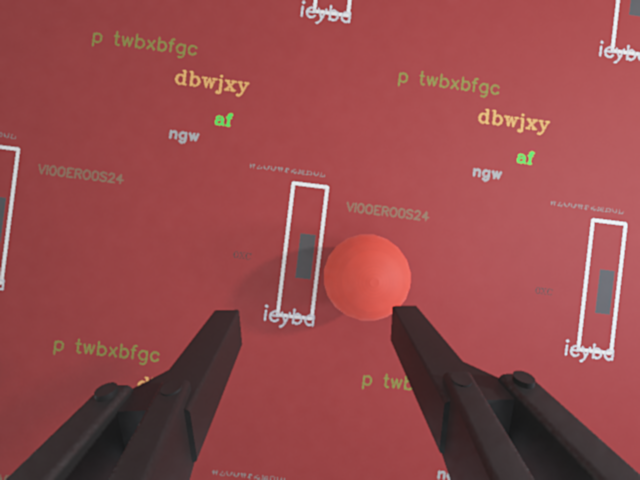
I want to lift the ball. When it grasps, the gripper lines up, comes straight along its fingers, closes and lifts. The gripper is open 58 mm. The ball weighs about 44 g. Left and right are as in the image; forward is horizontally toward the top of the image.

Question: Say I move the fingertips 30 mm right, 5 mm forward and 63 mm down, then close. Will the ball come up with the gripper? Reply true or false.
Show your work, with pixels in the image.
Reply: Open fingertips: (318, 288) and (414, 286)
Their height above the table: 31 mm
Way in: clear.
The fingers overlap it by 20 mm from their tips.
Width at the pads: 49 mm
Once gripped, the pads press on it about 10° from head-on.
Weight: about 44 g
Center of mass: (366, 276)
The pads can hold that.
Answer: true
